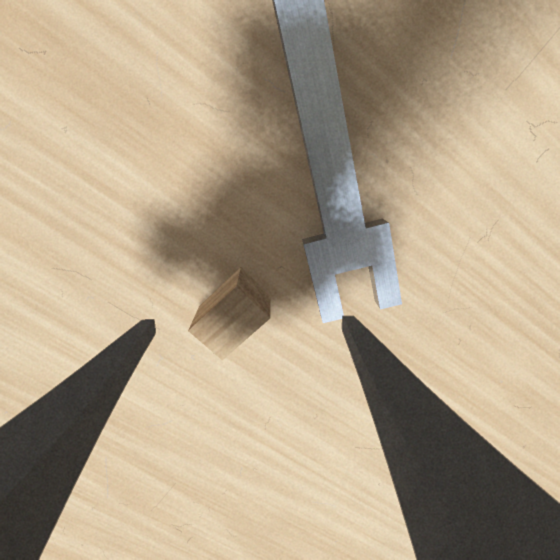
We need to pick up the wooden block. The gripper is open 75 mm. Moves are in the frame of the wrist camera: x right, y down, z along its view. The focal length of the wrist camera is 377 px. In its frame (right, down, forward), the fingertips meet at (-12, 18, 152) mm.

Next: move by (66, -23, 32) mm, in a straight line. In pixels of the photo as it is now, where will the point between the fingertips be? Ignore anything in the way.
(389, 269)

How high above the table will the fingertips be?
36 mm

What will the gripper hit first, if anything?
Nothing

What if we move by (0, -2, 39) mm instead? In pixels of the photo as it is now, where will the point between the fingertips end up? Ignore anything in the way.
(255, 310)

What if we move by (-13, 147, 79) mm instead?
(237, 548)

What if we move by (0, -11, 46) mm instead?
(256, 292)

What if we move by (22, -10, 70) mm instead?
(296, 293)

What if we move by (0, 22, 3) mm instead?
(249, 375)

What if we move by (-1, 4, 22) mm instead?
(250, 327)

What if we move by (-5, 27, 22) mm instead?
(241, 376)

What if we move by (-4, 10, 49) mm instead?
(249, 332)
